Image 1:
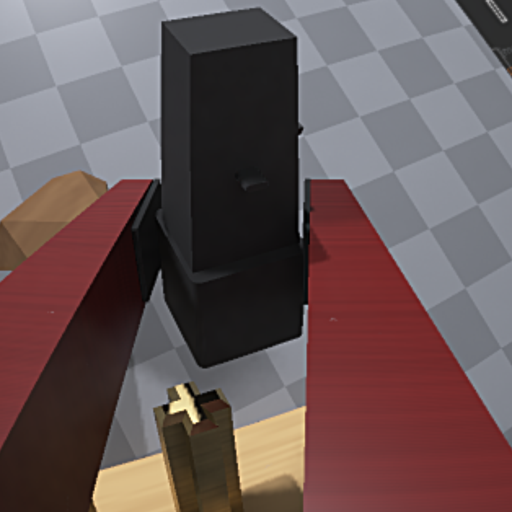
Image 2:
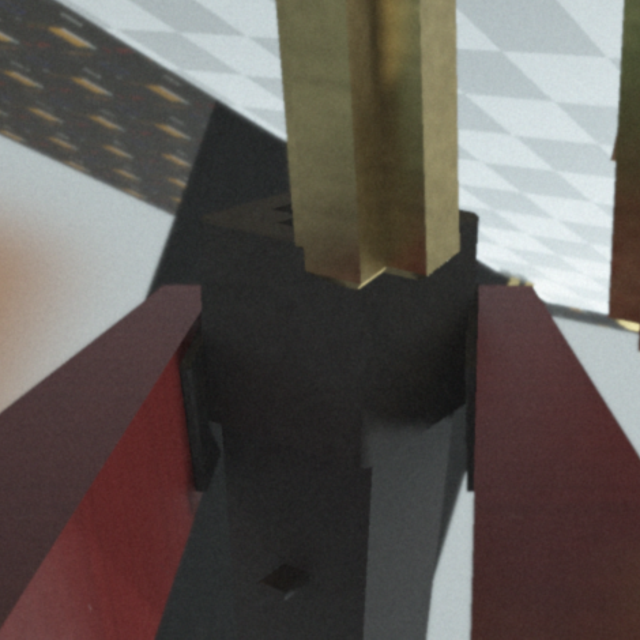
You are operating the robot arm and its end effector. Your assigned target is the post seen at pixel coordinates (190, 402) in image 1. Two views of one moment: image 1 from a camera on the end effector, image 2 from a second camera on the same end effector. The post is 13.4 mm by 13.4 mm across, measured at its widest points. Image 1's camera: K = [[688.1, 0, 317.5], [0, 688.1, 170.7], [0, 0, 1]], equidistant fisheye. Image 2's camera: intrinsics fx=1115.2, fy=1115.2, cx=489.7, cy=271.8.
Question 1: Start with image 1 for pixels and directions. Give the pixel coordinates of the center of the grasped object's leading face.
(231, 316)
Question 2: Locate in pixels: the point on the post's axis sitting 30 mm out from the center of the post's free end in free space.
(171, 265)
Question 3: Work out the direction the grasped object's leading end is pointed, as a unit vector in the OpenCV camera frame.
[-0.06, 0.83, 0.55]
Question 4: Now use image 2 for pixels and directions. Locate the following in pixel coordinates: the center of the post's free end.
(377, 262)
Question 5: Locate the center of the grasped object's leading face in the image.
(344, 215)
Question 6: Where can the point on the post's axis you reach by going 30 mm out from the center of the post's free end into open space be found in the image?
(390, 535)
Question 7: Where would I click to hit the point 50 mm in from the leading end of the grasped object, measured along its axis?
(334, 619)
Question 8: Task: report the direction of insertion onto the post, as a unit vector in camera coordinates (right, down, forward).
[0.00, -0.90, -0.43]
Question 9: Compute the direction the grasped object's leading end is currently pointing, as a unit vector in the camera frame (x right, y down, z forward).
[0.06, -0.95, -0.29]
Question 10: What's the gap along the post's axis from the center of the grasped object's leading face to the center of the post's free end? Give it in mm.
4 mm
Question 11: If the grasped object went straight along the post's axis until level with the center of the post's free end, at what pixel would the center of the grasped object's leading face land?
(342, 178)
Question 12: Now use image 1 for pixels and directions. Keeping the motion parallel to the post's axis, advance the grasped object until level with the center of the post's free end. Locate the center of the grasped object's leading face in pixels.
(232, 332)
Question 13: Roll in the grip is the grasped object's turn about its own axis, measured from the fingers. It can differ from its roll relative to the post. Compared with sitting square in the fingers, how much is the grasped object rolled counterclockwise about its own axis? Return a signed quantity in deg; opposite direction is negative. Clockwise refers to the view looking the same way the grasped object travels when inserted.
28
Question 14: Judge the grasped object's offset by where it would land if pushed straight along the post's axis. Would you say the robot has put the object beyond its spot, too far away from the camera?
Yes
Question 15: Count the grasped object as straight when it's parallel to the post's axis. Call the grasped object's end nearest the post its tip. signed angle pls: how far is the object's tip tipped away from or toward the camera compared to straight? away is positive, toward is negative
+9°
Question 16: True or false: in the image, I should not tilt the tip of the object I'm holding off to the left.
True
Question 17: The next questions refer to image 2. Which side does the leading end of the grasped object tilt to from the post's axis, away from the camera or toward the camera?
away
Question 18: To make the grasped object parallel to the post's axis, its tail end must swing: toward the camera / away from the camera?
away
